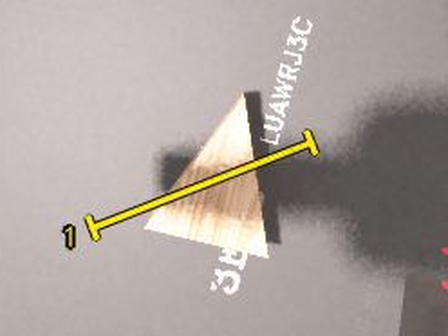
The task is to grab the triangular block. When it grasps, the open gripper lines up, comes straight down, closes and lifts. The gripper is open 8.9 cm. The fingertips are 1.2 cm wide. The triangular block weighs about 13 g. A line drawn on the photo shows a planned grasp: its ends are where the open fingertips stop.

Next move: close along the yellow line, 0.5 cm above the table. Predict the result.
It's held firmly, and lifts cleanly.
